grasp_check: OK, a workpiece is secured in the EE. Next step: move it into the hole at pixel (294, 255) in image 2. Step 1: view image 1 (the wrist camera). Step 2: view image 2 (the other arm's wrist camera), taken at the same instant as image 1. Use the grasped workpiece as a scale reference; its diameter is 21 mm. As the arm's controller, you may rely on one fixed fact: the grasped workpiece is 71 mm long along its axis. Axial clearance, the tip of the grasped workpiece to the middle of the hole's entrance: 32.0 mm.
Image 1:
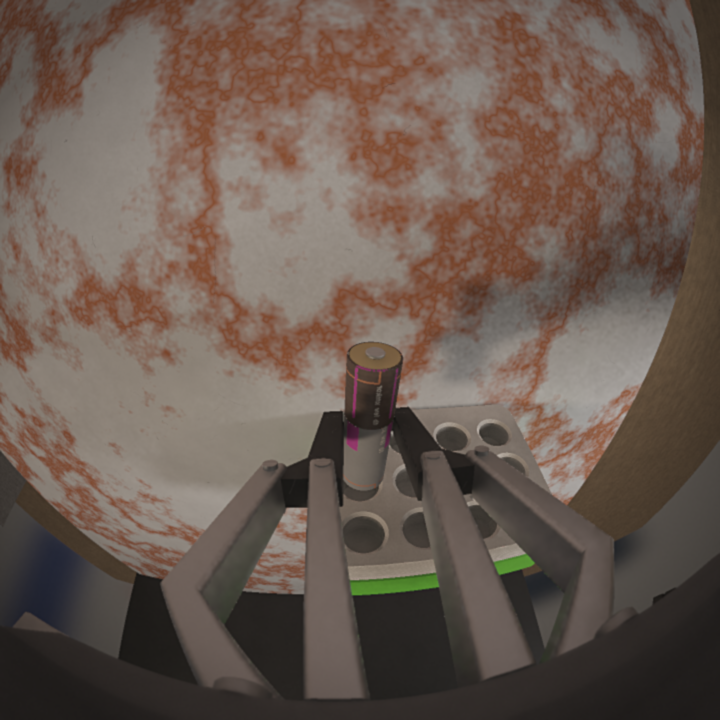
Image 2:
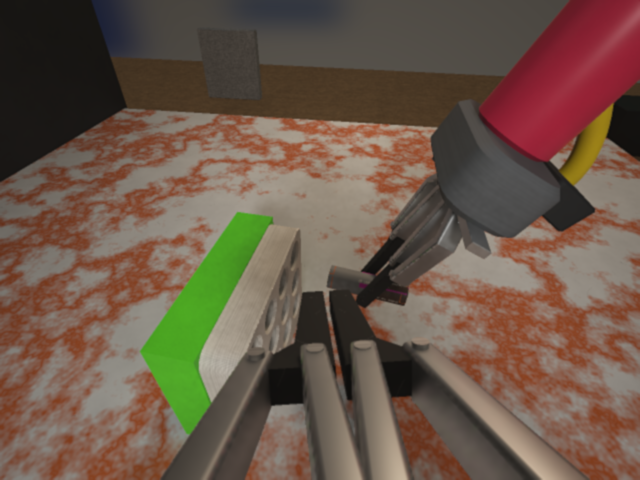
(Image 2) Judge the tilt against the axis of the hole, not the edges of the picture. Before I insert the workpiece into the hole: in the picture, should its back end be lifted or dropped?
Lifted

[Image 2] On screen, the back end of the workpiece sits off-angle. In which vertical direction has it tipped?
Down

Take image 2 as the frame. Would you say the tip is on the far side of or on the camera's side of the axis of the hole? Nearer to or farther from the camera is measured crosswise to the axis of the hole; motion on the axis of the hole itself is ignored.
Far side

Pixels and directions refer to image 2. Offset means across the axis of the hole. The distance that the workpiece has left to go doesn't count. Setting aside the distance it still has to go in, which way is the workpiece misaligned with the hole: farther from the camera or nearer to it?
Farther
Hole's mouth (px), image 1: [363, 532]
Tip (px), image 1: [362, 474]
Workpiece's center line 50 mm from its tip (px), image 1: [371, 397]
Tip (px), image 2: [329, 276]
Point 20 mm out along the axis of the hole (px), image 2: [316, 259]
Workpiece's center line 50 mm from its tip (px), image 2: [383, 289]
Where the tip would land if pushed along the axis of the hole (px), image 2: [295, 270]
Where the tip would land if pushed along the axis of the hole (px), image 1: [361, 504]
